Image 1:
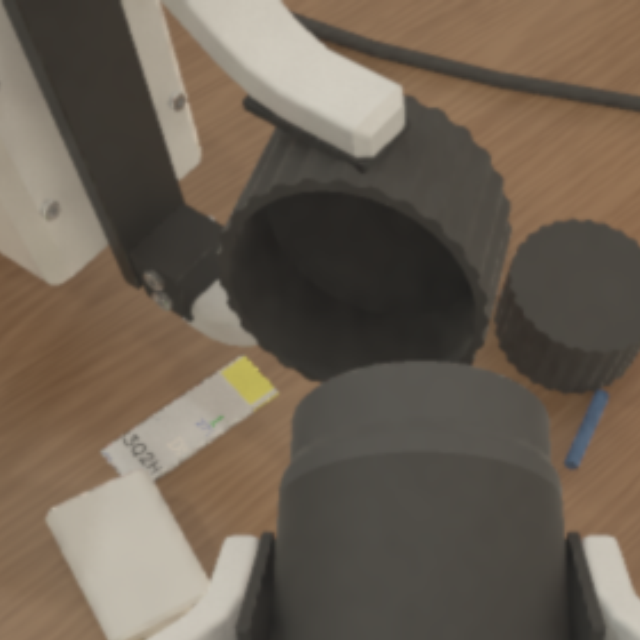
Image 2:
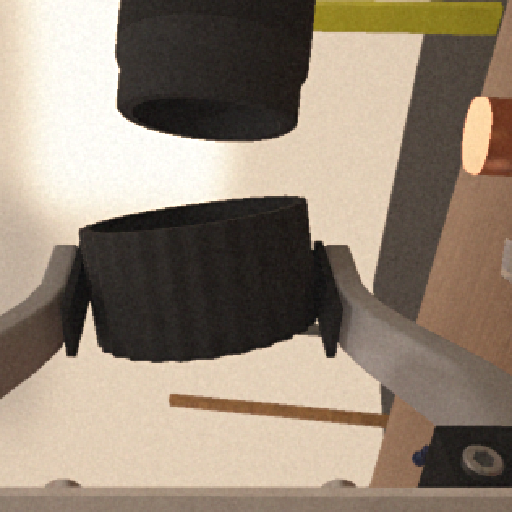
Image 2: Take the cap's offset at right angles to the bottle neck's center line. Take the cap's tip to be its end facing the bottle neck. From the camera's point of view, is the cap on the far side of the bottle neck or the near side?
The near side

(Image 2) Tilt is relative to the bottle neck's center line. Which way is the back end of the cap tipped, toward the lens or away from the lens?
Away from the lens

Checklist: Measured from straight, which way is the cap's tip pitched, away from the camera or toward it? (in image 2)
The tip is pitched 12° toward the camera.

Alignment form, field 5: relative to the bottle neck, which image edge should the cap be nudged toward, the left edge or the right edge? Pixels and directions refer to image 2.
Right edge

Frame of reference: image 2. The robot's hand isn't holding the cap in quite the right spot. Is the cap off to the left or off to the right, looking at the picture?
It's off to the left.

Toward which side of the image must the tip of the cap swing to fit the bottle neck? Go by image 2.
Right
